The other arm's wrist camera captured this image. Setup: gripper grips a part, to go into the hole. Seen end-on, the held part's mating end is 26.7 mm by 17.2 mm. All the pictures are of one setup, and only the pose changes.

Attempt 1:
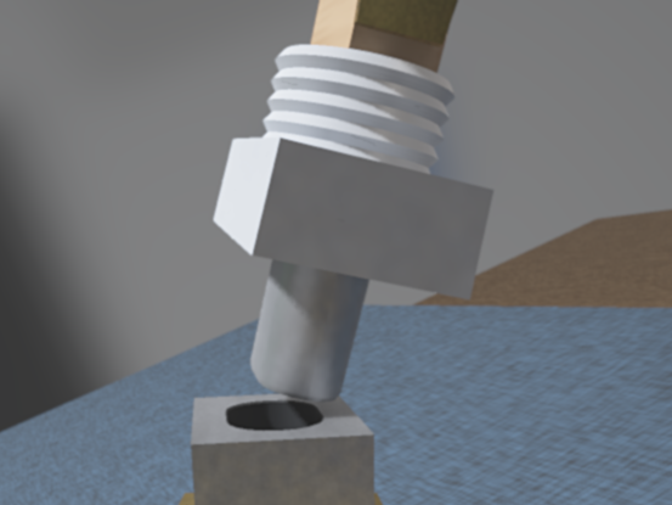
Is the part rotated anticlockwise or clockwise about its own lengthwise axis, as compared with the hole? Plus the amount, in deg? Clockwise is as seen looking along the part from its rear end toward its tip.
6° anticlockwise

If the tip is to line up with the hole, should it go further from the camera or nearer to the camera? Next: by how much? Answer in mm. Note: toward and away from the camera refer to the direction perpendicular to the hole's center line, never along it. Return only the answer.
7.1 mm nearer

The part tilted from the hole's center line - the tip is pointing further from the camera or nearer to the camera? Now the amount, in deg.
5° further

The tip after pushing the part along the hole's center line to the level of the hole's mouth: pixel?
(293, 406)

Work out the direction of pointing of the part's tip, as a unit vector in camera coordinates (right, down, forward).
[-0.22, 0.93, 0.30]

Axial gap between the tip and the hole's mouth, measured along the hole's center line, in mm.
5.2 mm

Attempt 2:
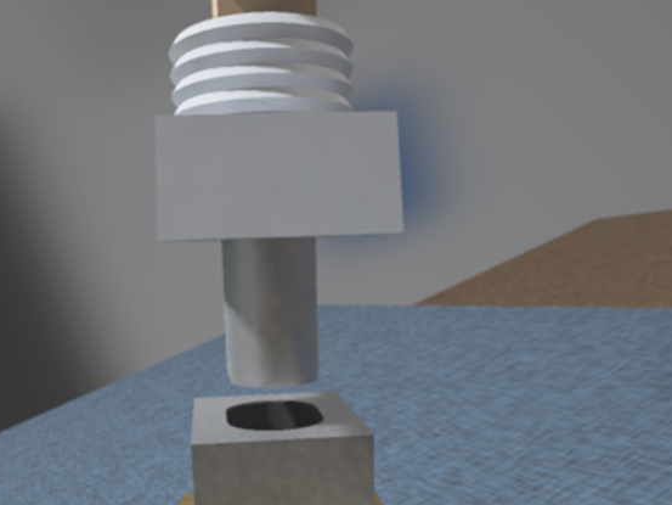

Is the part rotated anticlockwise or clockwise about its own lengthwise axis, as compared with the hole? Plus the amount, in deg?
0°

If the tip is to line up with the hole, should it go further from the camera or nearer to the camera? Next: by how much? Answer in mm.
0.0 mm

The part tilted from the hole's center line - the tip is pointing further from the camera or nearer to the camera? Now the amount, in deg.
0°

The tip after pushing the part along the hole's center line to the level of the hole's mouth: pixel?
(273, 414)

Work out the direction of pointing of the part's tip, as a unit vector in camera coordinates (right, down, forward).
[0.03, 0.97, 0.23]

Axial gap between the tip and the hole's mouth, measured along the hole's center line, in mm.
7.6 mm

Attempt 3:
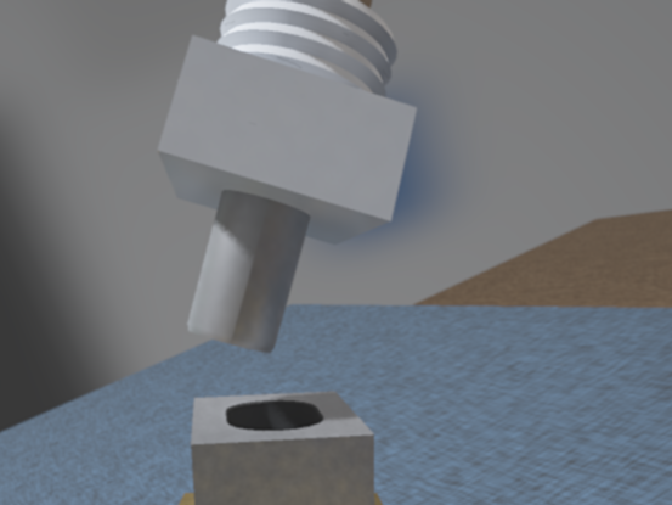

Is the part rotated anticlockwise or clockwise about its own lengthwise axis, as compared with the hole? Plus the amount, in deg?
1° clockwise

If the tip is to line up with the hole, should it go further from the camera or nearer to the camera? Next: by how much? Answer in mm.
2.2 mm nearer

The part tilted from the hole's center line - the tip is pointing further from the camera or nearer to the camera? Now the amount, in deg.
4° nearer

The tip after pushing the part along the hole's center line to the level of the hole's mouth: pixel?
(232, 413)

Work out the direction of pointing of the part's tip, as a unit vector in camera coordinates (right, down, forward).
[-0.27, 0.95, 0.14]

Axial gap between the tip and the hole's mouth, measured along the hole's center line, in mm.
14.8 mm

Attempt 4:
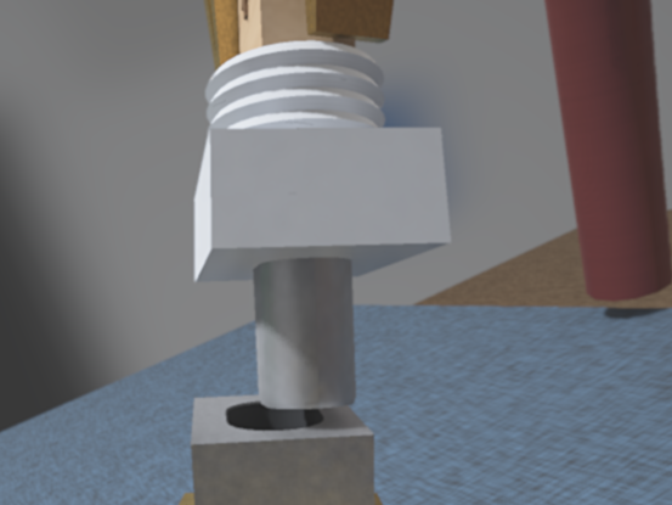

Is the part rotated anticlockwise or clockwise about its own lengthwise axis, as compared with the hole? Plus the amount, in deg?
4° anticlockwise

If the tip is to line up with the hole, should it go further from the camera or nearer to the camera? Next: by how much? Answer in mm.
2.9 mm further

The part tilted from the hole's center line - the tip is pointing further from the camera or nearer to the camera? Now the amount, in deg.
7° nearer

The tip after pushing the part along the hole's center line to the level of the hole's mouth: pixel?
(306, 416)

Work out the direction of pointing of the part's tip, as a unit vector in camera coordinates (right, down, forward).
[0.04, 0.99, 0.11]

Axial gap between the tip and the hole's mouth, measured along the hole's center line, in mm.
2.6 mm

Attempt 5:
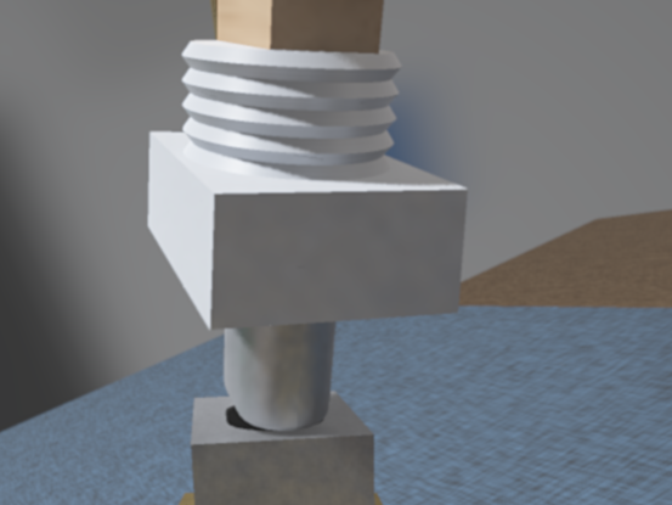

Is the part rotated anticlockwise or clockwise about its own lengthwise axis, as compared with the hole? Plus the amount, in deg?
11° anticlockwise

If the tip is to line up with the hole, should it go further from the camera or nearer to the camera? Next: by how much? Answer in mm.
6.0 mm further

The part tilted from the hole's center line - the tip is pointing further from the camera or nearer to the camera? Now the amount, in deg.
15° further

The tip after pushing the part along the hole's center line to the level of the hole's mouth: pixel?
(275, 420)

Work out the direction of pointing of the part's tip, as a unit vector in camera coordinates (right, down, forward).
[-0.04, 0.88, 0.47]

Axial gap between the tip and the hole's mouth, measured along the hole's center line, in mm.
4.2 mm

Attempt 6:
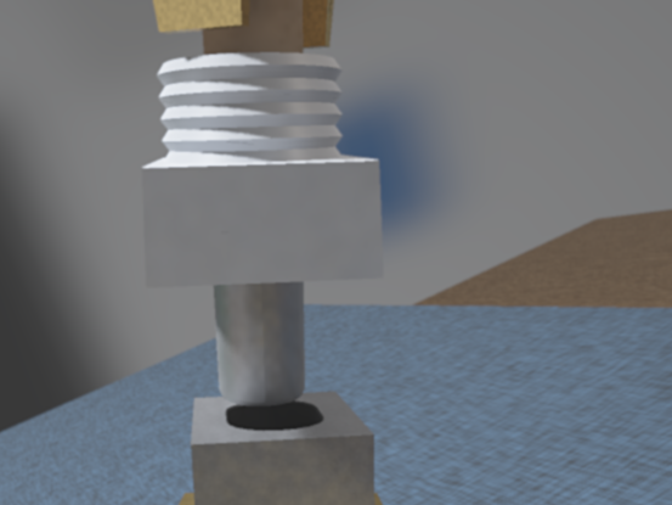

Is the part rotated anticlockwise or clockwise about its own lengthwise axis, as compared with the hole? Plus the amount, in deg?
1° clockwise

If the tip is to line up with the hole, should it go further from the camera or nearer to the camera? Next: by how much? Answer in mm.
6.4 mm nearer

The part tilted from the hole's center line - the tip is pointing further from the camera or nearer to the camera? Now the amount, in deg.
8° further

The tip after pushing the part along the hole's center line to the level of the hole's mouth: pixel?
(262, 407)

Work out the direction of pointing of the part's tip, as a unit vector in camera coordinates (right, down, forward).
[0.03, 0.93, 0.36]

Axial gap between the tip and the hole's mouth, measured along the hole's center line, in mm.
4.6 mm

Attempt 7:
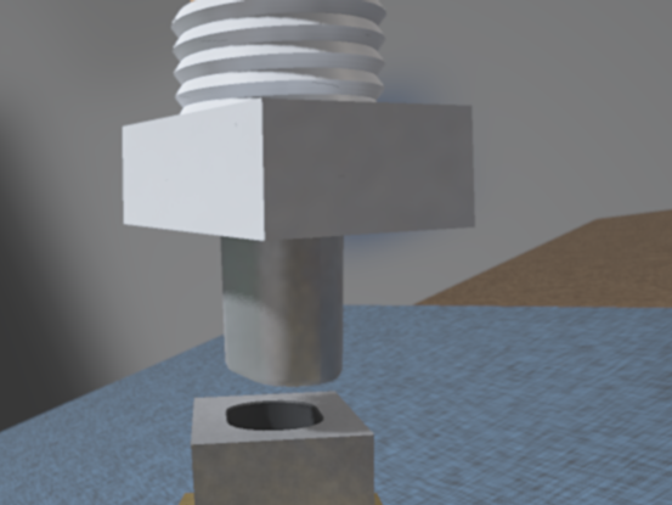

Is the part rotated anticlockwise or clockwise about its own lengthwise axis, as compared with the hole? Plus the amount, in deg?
24° anticlockwise

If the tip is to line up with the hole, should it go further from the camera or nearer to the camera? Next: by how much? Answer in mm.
6.8 mm further

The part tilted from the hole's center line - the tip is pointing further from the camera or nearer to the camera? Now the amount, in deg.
5° further

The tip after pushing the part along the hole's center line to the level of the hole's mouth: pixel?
(284, 421)

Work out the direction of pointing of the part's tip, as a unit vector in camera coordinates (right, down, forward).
[0.02, 0.95, 0.31]

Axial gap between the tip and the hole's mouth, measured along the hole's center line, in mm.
9.9 mm

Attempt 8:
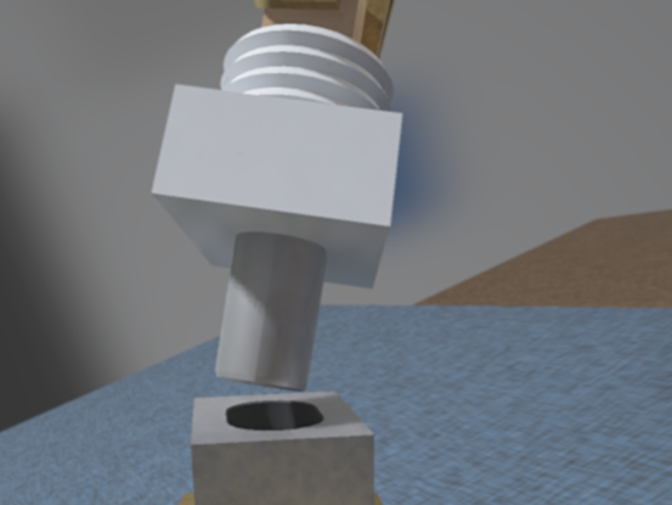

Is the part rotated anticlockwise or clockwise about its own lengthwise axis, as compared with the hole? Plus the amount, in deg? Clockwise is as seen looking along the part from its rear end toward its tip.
11° clockwise

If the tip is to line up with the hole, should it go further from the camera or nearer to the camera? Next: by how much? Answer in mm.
2.4 mm further

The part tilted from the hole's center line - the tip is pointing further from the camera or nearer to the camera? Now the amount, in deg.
12° nearer

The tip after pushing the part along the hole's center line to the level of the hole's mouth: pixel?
(262, 417)

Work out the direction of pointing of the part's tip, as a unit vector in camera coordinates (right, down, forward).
[-0.16, 0.99, 0.02]

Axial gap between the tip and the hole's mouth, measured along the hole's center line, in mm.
6.5 mm
